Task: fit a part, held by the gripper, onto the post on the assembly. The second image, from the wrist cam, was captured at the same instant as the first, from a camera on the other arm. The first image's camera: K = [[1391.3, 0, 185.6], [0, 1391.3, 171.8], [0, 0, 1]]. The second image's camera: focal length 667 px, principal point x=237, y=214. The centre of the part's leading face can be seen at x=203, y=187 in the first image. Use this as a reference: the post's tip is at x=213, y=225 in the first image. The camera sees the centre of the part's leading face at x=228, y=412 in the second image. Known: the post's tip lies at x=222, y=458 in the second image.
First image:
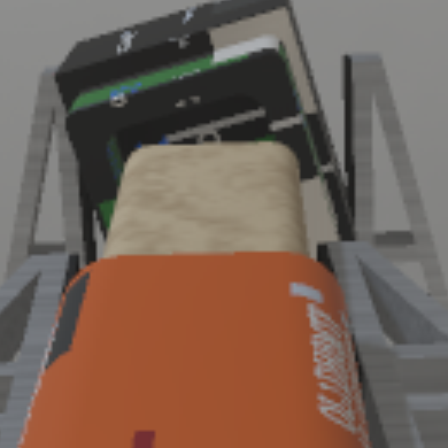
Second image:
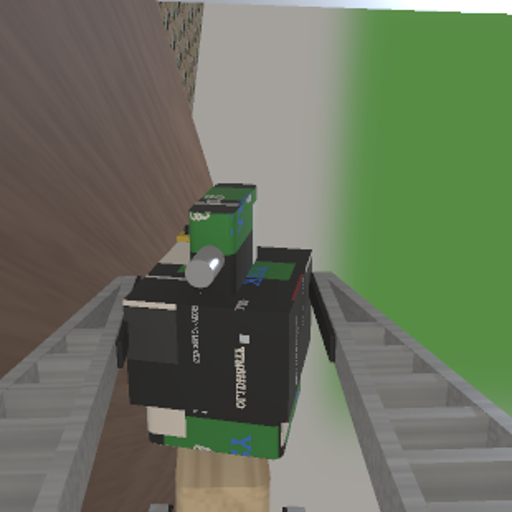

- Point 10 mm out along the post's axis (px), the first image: x=214, y=198
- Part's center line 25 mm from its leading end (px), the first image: x=211, y=138
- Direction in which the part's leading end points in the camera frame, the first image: [-0.06, 0.28, -0.96]
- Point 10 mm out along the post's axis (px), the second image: x=222, y=420
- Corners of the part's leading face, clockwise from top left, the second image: x=186, y=373, x=301, y=386, x=282, y=461, x=145, y=443
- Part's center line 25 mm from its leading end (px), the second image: x=227, y=314
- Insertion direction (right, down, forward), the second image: [-0.01, 0.97, 0.25]
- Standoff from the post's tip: 11.2 mm
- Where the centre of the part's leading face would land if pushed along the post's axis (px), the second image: x=228, y=455
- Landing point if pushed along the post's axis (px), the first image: x=201, y=217
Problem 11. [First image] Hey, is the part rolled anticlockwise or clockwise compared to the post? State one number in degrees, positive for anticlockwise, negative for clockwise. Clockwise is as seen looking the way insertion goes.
-15.1
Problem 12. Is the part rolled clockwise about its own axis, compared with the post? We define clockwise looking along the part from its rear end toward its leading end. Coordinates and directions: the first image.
Yes
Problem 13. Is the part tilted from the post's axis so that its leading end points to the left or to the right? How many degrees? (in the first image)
1.5 deg left
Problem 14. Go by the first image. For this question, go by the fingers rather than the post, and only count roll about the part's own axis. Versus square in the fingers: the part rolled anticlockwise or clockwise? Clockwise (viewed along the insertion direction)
Clockwise
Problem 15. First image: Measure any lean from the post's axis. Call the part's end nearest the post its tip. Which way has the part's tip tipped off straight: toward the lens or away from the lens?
Toward the lens, by 2.2°.
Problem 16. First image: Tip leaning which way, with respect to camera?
Toward the camera.
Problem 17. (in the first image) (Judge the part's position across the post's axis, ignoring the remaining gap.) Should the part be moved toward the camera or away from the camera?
away from the camera
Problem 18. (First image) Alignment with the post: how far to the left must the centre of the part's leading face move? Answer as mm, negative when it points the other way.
-1.6
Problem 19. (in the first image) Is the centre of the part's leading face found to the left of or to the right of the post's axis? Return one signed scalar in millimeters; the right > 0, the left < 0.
-1.6
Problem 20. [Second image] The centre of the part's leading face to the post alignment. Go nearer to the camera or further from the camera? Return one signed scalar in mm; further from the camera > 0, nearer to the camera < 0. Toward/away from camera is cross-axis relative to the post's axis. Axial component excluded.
-1.1
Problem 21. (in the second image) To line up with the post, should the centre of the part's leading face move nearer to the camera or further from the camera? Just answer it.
Nearer
